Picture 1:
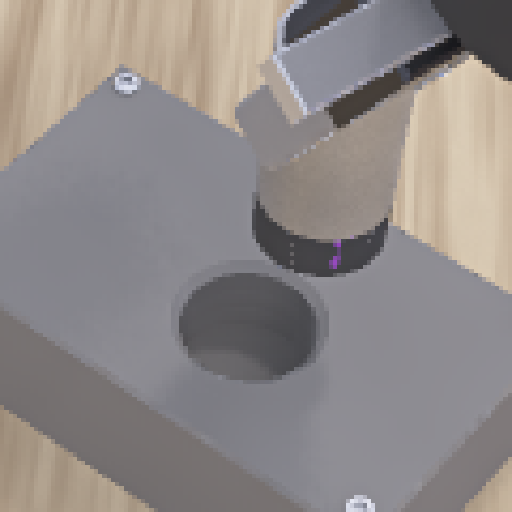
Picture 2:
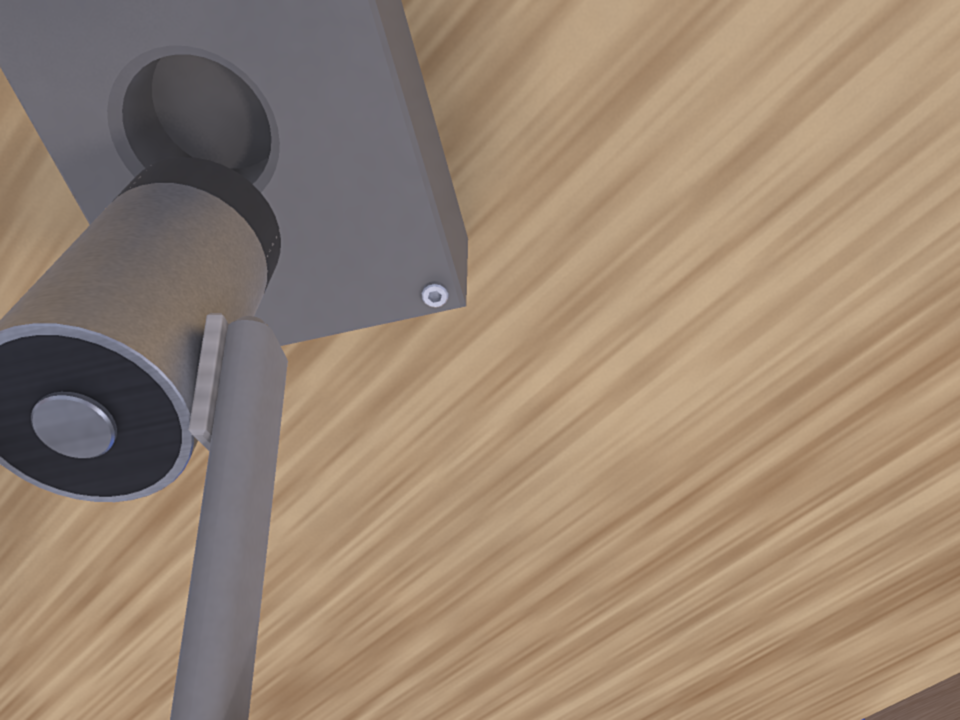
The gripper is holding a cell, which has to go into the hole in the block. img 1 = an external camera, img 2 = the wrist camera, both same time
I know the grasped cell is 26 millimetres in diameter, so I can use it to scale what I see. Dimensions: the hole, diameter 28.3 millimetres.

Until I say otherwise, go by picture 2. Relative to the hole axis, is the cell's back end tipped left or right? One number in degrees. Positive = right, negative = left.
0

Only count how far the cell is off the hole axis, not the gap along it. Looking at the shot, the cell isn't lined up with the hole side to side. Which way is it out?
Right

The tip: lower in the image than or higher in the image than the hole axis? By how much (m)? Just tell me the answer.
0.0067 m lower

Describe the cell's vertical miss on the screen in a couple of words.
Too far down
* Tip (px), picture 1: (318, 226)
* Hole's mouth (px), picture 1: (249, 320)
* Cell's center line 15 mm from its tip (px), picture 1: (327, 173)
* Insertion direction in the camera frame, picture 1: [0.03, 0.58, 0.82]
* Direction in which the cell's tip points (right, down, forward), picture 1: [0.03, 0.58, 0.82]
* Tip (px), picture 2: (202, 232)
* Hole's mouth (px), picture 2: (194, 133)
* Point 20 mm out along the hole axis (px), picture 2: (160, 172)
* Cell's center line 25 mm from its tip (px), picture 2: (151, 309)
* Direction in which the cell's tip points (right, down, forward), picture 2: [0.00, -0.56, 0.83]
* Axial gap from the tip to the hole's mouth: 0.0293 m
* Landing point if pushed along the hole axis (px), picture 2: (245, 167)
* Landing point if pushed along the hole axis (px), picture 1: (303, 321)
